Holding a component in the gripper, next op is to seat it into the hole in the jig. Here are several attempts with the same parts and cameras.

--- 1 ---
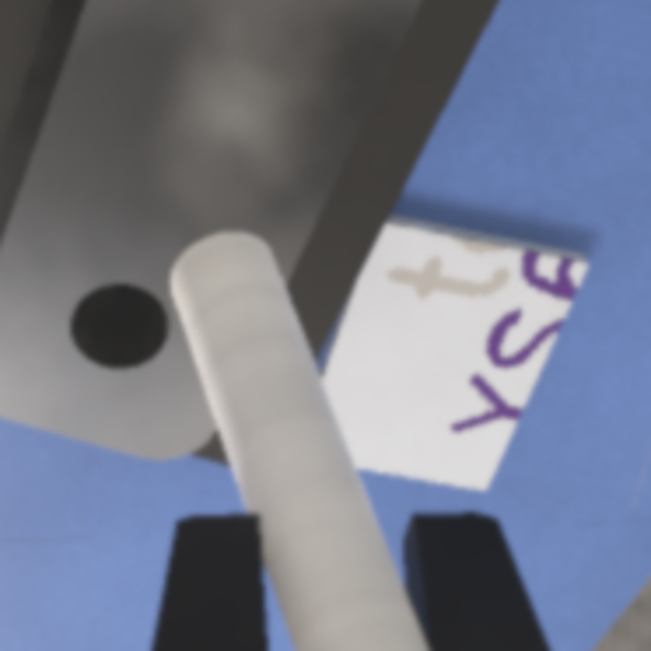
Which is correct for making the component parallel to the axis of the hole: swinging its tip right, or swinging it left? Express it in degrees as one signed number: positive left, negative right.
-11
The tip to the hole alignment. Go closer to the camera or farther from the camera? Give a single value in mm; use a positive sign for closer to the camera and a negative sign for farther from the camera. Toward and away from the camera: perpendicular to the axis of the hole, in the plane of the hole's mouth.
-10
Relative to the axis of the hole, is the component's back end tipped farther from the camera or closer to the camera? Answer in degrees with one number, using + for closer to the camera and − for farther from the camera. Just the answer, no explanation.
-13
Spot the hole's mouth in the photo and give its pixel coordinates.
[119, 327]
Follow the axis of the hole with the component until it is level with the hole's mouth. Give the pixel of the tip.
[216, 222]

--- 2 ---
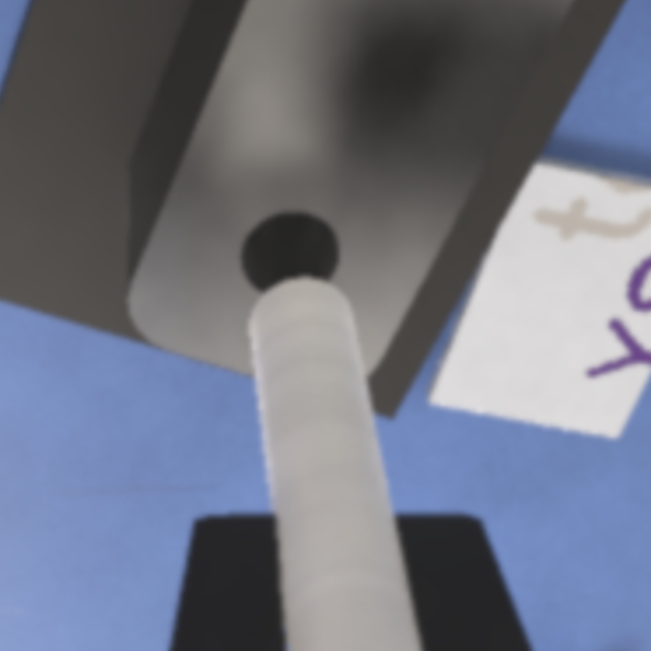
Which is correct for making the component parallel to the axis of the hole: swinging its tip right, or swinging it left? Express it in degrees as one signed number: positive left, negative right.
0
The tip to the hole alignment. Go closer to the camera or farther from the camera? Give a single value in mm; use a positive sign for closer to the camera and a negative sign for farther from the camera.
0
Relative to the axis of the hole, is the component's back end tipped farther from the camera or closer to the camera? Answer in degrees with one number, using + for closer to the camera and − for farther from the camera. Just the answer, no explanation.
0
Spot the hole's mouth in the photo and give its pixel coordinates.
[290, 256]
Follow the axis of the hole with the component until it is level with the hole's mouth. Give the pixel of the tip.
[290, 256]

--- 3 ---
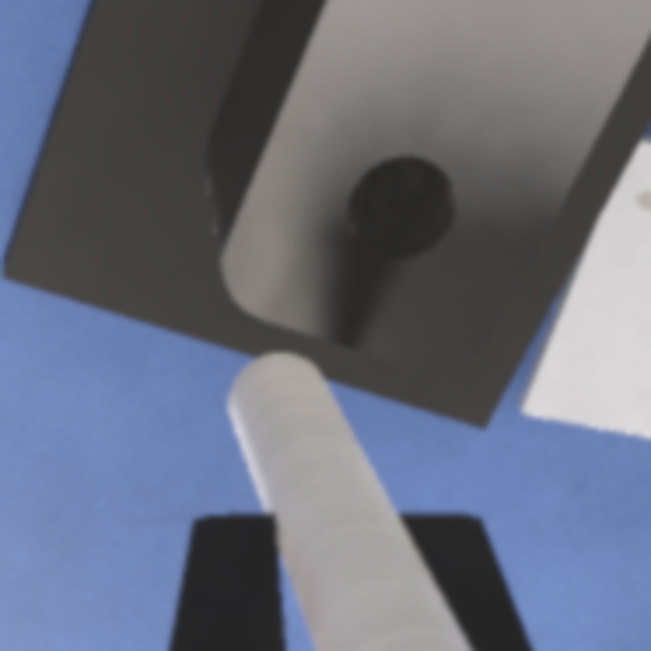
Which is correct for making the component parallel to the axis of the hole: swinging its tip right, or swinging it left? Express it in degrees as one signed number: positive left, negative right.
-5
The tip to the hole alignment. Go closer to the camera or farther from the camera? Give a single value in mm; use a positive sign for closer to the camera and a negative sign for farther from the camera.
14
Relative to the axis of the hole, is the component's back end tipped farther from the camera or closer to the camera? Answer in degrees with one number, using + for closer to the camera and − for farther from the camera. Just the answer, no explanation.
9
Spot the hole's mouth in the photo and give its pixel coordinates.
[401, 208]
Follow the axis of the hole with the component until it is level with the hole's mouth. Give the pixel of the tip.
[277, 396]

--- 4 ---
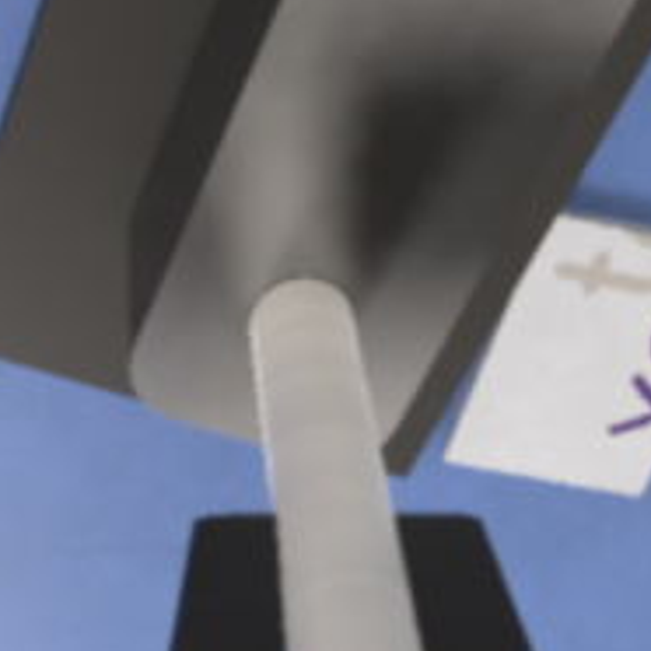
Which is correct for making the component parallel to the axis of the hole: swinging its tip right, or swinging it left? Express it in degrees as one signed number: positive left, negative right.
0
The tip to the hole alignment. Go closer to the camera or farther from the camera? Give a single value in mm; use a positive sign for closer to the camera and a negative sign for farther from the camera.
0
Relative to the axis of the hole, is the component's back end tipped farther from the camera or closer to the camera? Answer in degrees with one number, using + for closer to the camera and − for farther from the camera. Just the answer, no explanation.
0
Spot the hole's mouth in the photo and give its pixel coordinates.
[301, 322]
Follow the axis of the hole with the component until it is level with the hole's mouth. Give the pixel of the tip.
[301, 322]

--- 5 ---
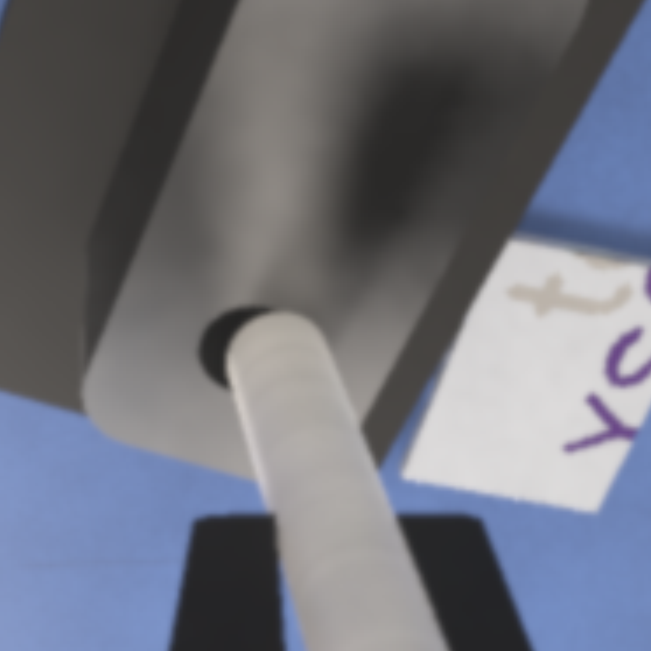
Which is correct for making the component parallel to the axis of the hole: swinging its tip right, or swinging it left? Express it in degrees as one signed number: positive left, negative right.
-5
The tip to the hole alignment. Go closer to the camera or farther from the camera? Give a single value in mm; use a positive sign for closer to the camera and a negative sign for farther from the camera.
1
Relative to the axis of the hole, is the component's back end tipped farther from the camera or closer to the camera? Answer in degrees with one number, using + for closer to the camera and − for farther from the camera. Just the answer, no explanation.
7
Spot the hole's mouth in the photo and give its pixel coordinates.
[249, 350]
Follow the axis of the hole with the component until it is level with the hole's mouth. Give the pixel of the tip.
[276, 353]

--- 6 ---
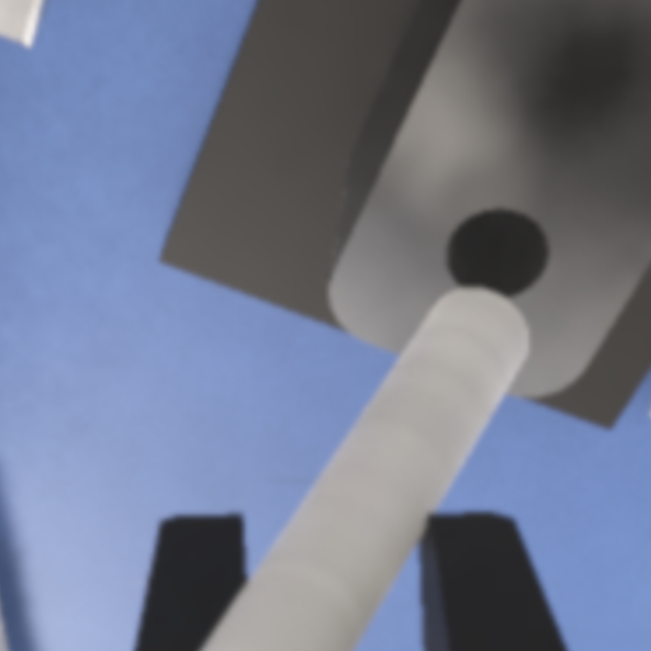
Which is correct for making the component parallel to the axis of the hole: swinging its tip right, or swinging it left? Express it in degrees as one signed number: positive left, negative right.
17
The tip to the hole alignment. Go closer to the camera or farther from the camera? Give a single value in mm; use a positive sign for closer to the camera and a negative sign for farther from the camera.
1
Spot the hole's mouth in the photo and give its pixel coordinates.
[497, 254]
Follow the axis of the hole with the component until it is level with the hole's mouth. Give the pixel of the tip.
[480, 262]

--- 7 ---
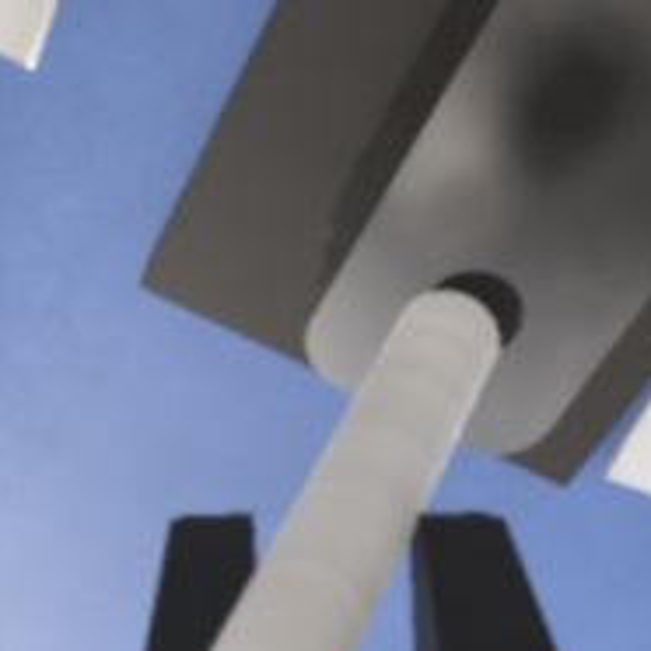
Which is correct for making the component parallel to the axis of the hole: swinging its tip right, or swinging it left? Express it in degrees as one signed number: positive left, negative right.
12
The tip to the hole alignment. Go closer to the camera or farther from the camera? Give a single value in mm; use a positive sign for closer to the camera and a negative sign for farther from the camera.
-4
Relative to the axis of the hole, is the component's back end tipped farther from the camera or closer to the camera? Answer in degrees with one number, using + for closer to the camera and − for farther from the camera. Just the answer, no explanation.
1
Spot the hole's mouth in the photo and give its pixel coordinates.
[472, 314]
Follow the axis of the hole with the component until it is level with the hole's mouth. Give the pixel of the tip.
[453, 273]

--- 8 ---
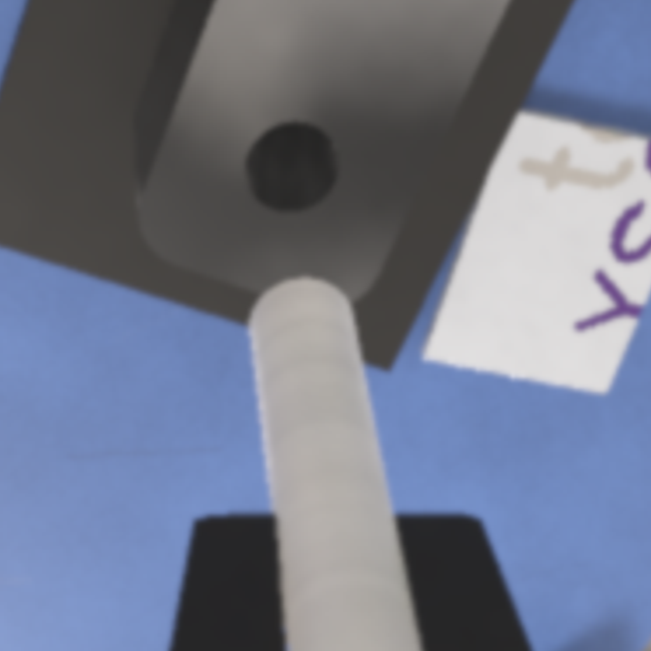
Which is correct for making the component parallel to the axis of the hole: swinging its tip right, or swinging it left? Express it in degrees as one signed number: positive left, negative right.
2
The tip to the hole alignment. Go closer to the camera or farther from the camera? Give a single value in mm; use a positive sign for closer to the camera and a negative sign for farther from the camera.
4
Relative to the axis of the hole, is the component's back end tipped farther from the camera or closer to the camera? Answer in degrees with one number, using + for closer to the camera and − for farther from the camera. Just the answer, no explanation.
-5
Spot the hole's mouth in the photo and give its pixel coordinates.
[291, 167]
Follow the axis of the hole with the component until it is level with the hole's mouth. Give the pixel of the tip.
[275, 211]
